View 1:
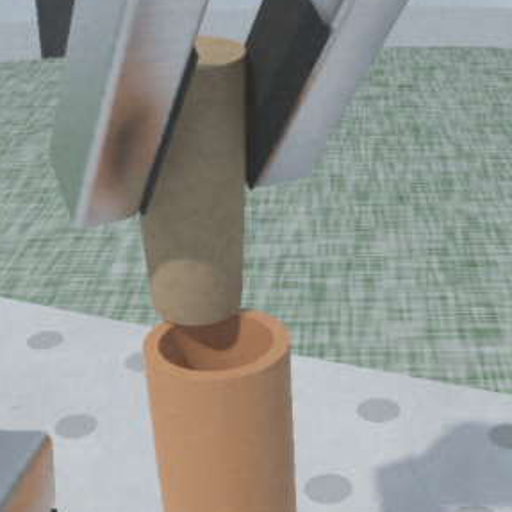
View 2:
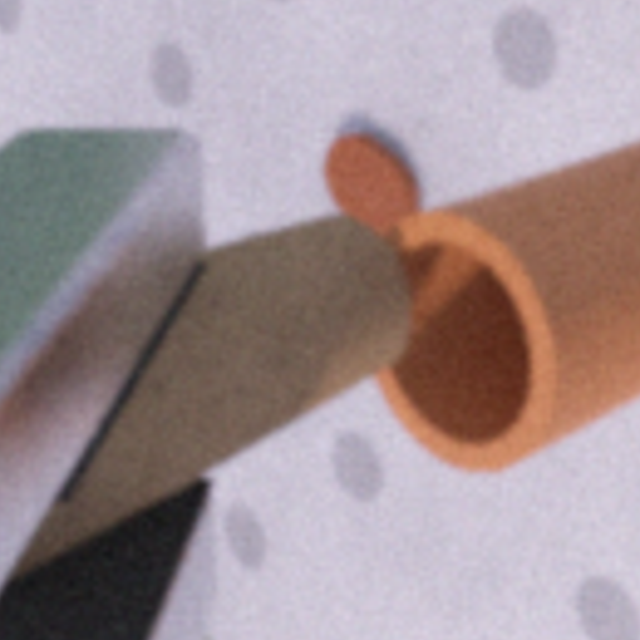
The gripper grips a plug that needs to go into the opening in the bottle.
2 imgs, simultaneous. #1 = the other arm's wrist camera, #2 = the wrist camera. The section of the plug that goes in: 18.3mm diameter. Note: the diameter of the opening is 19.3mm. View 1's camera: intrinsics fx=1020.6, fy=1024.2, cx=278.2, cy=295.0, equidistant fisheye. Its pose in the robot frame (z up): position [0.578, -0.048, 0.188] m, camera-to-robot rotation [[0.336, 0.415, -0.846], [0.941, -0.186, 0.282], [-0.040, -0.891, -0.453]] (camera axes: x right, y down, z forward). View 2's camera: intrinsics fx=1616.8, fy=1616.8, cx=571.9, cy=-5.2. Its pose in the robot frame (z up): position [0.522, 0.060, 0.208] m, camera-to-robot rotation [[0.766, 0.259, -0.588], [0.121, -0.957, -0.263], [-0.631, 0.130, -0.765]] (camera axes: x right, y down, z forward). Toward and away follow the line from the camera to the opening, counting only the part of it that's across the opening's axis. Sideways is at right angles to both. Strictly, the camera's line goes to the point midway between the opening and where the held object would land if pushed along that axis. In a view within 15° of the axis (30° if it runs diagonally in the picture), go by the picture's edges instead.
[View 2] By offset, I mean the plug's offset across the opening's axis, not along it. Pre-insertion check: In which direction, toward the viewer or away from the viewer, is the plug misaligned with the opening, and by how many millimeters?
Away from the viewer, 9.7 mm

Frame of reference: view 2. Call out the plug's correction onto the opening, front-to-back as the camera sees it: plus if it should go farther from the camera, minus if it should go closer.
-9.7 mm

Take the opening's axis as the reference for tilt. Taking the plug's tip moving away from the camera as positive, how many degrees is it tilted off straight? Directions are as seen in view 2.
3°

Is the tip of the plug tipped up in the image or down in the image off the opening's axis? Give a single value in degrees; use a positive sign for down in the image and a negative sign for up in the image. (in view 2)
-2
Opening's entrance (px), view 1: [215, 341]
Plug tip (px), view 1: [197, 301]
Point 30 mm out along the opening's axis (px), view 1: [202, 170]
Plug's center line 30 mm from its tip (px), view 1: [188, 142]
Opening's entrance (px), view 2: [453, 342]
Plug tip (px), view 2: [349, 294]
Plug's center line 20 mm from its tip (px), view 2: [189, 361]
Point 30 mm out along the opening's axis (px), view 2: [188, 456]
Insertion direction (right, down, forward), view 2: [0.63, -0.13, 0.76]
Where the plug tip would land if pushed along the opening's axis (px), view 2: [360, 290]
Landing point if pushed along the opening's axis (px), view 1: [197, 308]

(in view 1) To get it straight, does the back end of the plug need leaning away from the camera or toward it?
Away from the camera

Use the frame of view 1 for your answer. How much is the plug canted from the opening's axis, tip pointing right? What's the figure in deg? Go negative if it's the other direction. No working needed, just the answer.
-1

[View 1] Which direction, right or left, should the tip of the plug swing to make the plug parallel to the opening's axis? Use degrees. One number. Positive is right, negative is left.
1
